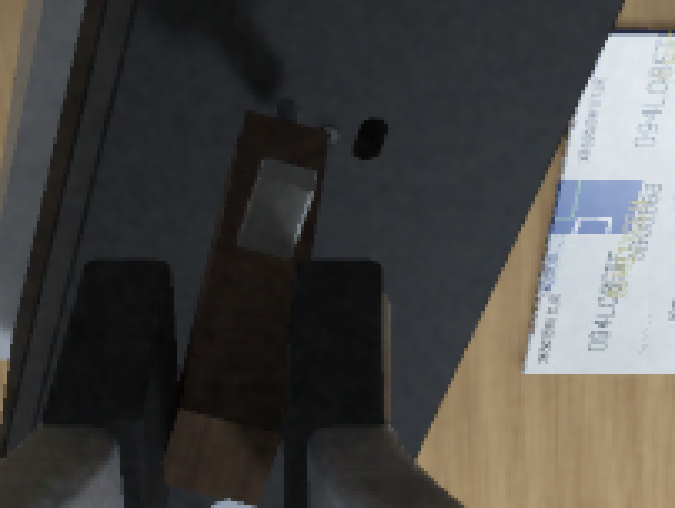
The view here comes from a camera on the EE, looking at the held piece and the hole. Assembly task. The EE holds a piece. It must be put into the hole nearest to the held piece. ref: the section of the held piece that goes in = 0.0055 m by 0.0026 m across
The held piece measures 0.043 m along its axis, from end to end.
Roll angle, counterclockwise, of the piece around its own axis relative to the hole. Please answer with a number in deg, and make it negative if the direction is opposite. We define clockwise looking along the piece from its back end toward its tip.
-0.1
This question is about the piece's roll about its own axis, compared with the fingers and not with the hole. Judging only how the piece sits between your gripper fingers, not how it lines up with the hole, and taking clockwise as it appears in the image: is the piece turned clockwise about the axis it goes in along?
Yes
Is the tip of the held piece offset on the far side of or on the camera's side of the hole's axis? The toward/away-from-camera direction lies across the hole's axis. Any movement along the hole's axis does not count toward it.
Camera's side
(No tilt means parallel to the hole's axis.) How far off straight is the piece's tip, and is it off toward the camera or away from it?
3.1°, away from the camera
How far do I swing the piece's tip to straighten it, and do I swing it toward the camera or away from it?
3.1°, toward the camera
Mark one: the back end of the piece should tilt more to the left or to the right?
right
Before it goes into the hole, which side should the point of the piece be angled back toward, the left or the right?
It should be angled back toward the left.
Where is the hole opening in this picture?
[370, 139]
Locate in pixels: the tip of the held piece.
[284, 119]
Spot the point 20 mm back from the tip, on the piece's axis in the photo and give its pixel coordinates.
[257, 257]
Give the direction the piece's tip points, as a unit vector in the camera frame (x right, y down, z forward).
[0.08, -0.59, 0.81]
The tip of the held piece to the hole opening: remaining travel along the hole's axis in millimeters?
2 mm
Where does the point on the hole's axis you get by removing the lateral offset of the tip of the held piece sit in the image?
[371, 150]
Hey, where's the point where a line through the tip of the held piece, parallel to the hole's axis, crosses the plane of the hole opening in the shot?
[284, 107]
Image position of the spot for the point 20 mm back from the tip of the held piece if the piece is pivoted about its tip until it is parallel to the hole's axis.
[291, 264]
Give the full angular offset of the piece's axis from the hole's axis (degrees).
8.9
